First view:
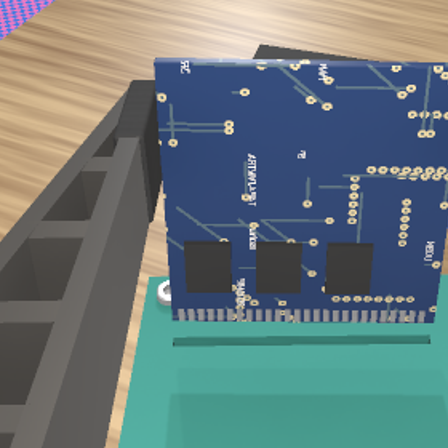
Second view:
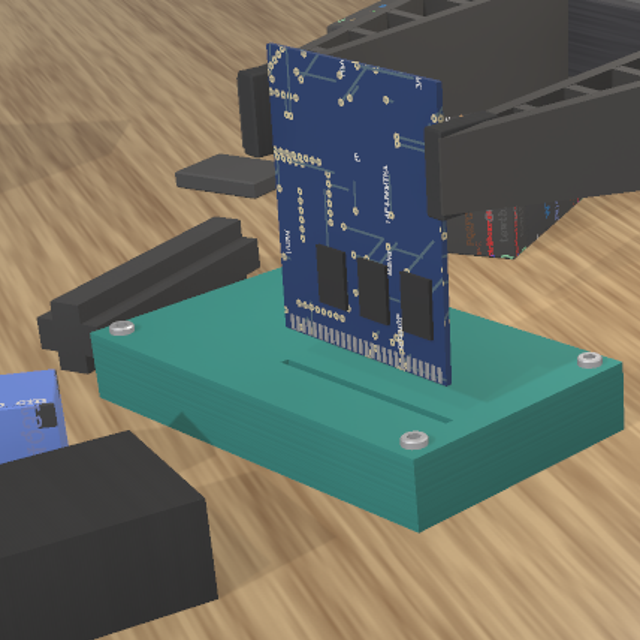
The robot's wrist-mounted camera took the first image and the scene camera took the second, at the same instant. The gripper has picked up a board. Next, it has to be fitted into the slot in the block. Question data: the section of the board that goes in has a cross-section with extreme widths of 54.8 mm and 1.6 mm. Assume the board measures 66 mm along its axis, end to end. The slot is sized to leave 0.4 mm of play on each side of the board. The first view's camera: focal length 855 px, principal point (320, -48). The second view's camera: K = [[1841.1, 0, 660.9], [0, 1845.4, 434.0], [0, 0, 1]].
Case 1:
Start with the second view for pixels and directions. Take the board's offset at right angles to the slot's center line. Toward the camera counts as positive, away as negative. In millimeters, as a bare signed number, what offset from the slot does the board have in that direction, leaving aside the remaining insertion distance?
-0.9
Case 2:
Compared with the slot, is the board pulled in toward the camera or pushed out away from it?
Pushed out
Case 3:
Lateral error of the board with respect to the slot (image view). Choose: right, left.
Right
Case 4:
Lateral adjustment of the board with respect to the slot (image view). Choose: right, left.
Left
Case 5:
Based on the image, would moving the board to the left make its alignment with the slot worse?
No
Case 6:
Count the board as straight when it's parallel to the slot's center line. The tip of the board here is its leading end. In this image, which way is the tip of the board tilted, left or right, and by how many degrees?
Left, 2 degrees
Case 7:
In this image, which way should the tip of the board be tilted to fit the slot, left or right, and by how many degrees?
Right, 2 degrees
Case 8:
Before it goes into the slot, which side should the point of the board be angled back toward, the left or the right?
It should be angled back toward the right.
